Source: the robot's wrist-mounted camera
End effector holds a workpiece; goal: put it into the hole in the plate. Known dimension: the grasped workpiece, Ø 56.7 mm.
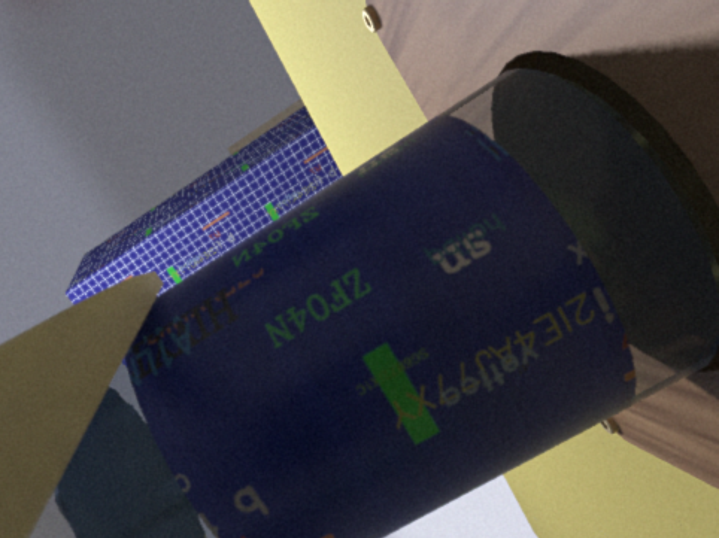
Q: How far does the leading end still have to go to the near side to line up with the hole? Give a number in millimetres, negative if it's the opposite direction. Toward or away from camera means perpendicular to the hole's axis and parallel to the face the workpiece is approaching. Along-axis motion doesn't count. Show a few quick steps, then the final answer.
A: Leading end at [592, 221], hole at [595, 219]
Gap along the axis ≈ 0.2 mm
Pushed straight in, it lands at [593, 220]
Its miss has a component of 2.3 px to the far side
Scale that way ≈ 2.69 px/mm
Offset = 2.3 / 2.69 = 0.9 mm
Answer: +0.9
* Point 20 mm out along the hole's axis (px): [485, 284]
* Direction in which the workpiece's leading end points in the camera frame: [0.84, -0.51, -0.16]
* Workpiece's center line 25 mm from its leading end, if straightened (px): [456, 300]
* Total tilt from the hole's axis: 0°
